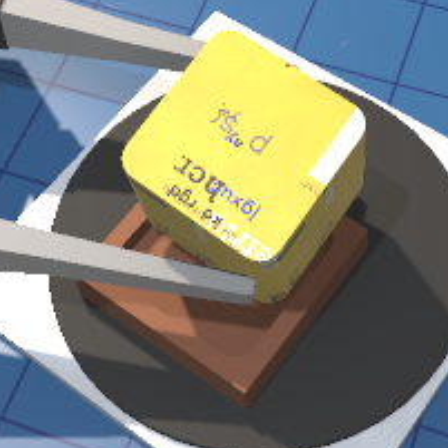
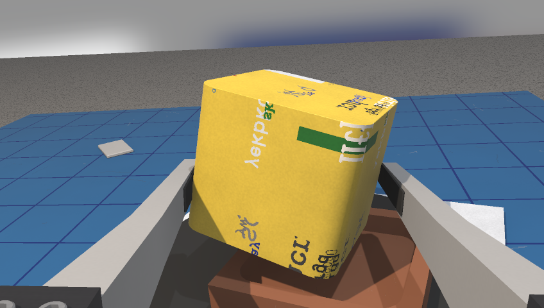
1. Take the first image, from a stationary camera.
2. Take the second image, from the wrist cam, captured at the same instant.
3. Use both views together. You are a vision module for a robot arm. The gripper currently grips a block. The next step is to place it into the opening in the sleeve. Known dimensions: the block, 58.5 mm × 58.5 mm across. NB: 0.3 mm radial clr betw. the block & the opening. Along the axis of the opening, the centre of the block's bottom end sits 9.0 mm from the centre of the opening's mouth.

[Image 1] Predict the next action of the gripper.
Tilt the block's rear end 3 degrees right and 14 degrees to the far side, pivoting on its bottom. Shift the block 12.5 mm left and 16.3 mm to the near side. Then guide it straight in.
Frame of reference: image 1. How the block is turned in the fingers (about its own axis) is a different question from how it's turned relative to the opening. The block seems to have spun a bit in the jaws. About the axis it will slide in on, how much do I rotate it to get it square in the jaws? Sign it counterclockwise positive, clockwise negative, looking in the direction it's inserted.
24°
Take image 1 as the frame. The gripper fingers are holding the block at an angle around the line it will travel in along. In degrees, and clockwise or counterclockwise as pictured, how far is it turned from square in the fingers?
24 degrees, clockwise
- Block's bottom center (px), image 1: x=254, y=193
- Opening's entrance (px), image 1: x=222, y=251
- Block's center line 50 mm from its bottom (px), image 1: x=244, y=144
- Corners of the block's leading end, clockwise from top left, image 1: x=235, y=84, x=372, y=173, x=274, y=312, x=136, y=214
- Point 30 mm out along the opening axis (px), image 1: x=217, y=205
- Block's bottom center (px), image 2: x=283, y=221
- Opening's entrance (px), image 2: x=334, y=247
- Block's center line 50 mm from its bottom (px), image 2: x=306, y=101
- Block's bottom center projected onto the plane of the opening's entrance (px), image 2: x=284, y=240
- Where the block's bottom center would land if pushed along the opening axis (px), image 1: x=254, y=207
